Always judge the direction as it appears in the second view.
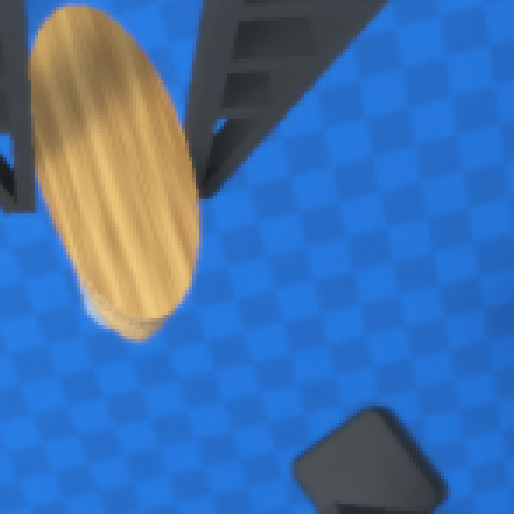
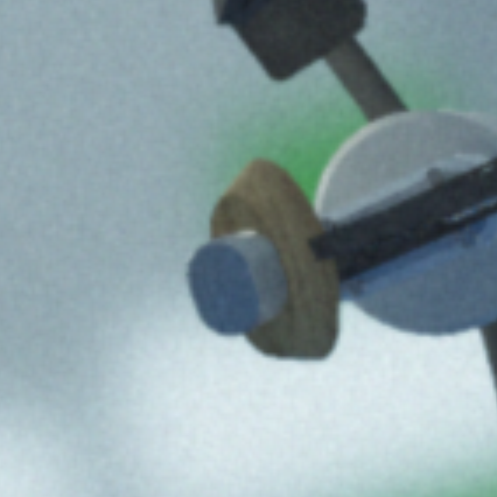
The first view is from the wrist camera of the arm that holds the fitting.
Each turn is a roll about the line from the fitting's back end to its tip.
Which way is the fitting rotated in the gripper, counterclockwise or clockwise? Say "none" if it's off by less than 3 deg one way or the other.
clockwise

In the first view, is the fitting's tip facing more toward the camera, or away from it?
away
